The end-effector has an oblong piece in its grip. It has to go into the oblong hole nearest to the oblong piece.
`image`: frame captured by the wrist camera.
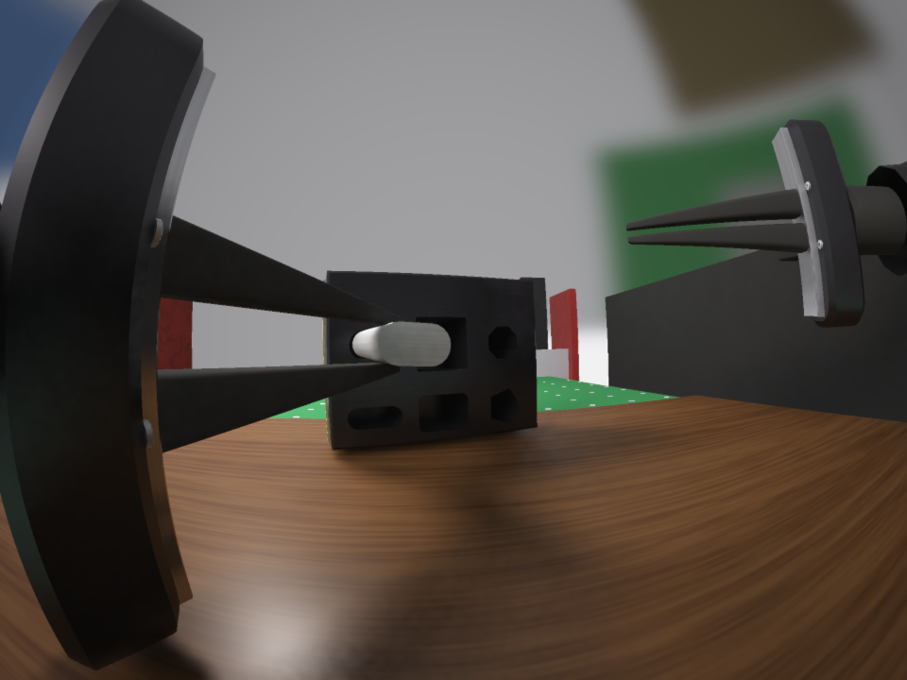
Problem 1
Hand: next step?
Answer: Roll the oblong piece 3° counterclockwise, as seen from its back end. Then guide it straight in.

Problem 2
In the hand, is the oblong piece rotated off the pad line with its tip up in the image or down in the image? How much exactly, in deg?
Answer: down, 1°
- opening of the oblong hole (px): [372, 345]
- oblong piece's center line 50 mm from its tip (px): [392, 344]
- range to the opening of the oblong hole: 22.9 cm
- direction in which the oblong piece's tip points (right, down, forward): [-0.38, 0.01, 0.93]
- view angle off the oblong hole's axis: 9°
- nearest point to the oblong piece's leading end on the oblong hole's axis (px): [375, 344]
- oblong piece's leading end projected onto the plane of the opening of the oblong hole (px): [373, 345]
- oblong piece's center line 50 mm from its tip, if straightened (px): [392, 341]
